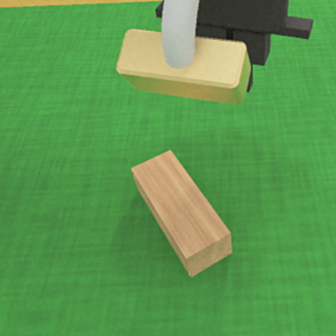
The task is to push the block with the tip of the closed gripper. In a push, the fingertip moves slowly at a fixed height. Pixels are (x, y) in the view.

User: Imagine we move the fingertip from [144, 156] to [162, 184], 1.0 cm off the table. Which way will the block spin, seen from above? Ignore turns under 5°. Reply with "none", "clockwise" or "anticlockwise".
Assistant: none

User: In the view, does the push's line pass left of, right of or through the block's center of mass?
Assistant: Through it

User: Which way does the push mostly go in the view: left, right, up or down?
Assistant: down
